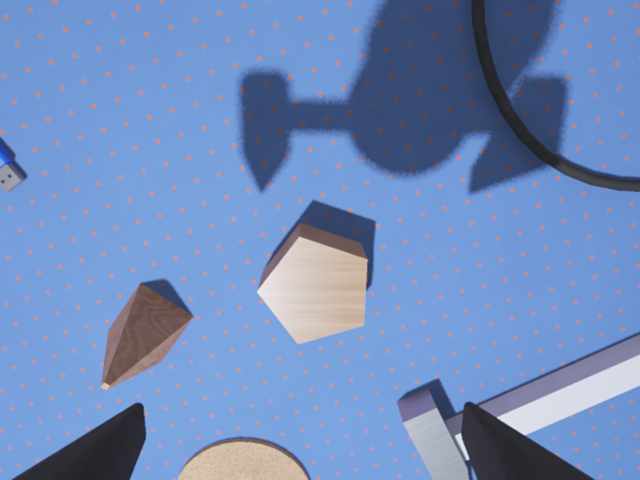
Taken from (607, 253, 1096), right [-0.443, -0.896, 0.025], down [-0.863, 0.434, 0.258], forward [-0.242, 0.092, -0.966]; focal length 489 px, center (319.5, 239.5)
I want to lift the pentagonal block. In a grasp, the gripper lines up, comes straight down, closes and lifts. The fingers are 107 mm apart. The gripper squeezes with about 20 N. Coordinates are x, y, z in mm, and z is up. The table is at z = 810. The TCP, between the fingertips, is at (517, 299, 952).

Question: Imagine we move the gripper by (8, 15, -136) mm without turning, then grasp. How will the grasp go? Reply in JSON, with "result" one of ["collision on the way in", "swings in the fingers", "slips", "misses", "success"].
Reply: {"result": "success"}

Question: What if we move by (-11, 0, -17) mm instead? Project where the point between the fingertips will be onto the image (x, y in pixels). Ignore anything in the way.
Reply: (318, 414)
